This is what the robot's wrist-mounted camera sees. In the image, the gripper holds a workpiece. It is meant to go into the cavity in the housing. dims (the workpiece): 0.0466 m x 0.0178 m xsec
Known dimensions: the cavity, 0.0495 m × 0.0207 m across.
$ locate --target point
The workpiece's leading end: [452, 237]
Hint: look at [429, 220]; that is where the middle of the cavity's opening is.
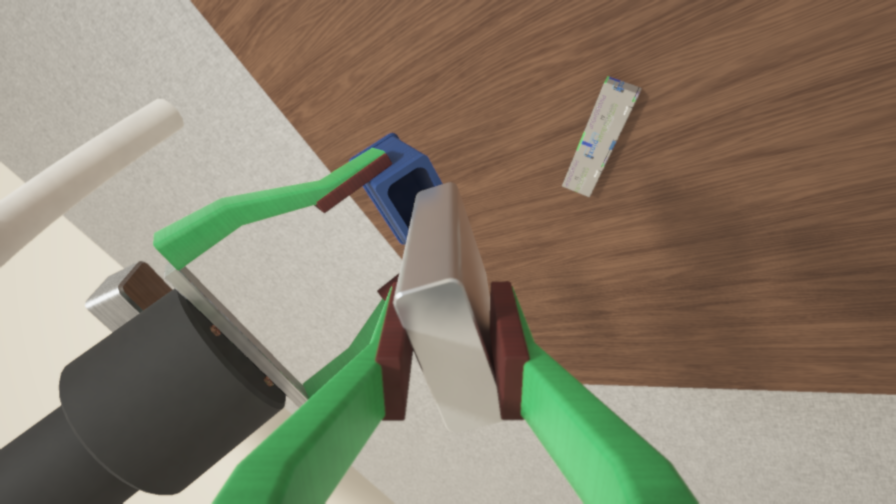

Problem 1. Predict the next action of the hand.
Swing the workpiece's rear end 22° right, pivoting on its tip. Twist it 10° counterclockwise, as seen from its rear end. Shift the workpiece 2 mm left. Then guide it straight in.
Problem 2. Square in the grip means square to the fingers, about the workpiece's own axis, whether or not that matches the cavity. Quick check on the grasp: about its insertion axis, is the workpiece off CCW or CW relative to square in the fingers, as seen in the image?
CCW
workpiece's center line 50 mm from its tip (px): [453, 295]
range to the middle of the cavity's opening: 22.0 cm
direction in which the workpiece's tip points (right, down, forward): [0.00, -0.40, 0.92]
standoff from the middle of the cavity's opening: 21 mm
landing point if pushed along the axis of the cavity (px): [434, 221]
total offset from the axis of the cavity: 2 mm
